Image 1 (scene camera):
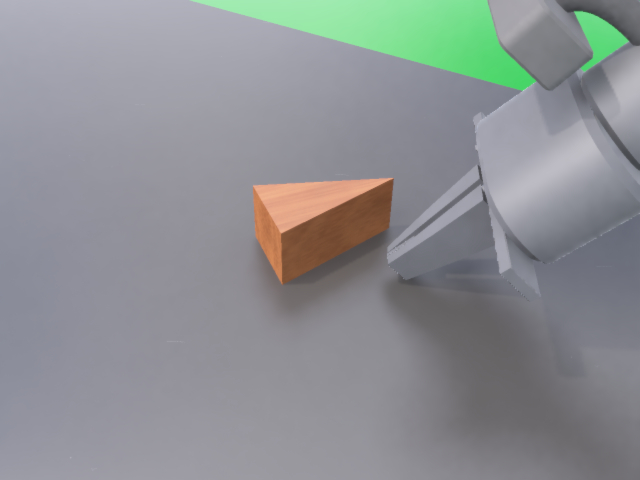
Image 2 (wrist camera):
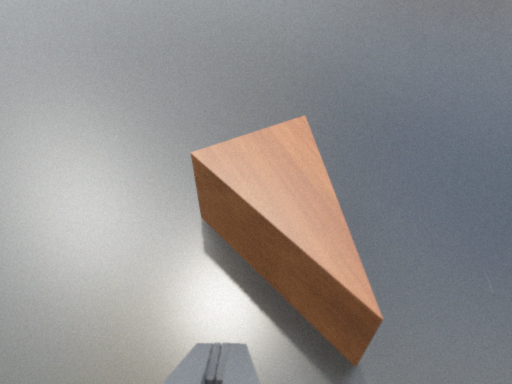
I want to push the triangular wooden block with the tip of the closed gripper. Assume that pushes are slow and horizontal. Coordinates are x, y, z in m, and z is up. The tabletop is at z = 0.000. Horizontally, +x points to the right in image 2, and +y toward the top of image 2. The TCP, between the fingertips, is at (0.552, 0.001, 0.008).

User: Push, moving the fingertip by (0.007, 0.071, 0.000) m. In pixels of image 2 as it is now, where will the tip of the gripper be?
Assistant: (248, 185)

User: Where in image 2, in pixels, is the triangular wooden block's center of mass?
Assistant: (281, 216)

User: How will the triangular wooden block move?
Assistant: It slides, and turns clockwise by about 30° (seen from above).
